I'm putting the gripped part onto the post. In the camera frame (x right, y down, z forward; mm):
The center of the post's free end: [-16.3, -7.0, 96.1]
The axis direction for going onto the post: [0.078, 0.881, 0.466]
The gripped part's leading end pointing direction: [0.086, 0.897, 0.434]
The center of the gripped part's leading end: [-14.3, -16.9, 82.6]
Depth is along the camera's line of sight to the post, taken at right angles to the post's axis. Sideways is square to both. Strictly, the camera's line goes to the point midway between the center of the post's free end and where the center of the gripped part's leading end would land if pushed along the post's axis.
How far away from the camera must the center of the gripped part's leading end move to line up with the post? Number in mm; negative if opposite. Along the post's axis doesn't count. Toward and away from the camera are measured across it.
7.9
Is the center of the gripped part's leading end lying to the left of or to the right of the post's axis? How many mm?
Right, 1.7 mm
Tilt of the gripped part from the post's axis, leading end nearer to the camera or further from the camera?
Nearer
